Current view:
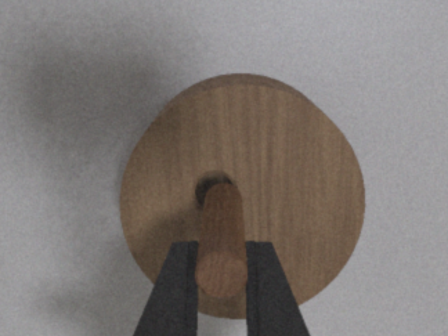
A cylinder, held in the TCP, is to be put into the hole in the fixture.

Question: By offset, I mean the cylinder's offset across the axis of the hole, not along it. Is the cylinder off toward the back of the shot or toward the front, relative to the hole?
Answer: Toward the back
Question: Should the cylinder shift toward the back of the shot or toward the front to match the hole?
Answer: Toward the front
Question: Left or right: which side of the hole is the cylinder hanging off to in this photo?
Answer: right
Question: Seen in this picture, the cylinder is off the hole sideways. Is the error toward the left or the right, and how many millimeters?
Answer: Toward the right, 2.6 mm
